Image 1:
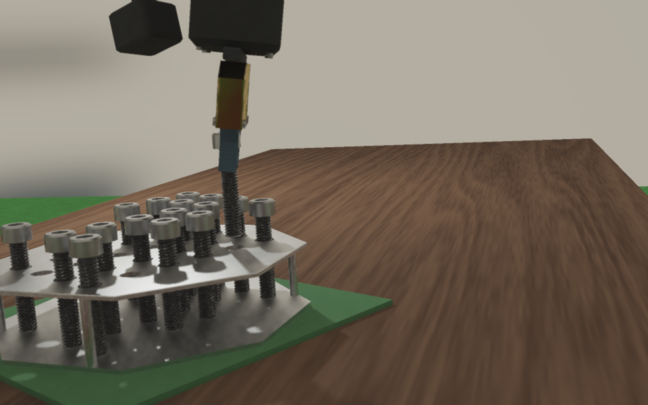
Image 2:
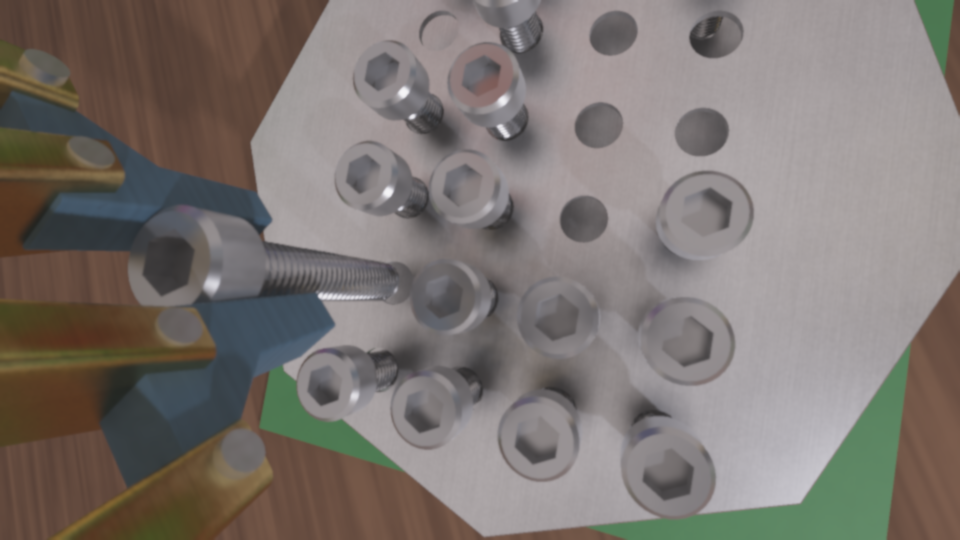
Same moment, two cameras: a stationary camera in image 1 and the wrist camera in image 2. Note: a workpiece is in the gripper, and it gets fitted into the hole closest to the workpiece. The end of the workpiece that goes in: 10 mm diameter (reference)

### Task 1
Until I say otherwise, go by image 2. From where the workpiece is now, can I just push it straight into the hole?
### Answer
Yes. It's lined up and straight, so slide it straight in.
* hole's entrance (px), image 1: [234, 247]
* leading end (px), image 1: [233, 235]
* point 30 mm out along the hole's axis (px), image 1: [230, 194]
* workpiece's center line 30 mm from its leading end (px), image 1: [229, 182]
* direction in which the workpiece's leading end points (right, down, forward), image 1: [0.06, 0.99, 0.16]
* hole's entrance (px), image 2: [393, 283]
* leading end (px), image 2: [382, 281]
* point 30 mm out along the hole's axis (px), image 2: [326, 277]
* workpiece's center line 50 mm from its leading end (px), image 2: [219, 267]
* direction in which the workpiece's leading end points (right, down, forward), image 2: [0.26, 0.09, 0.96]
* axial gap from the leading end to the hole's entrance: 6.6 mm
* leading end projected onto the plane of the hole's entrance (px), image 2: [394, 282]
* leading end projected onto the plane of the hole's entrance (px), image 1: [234, 247]
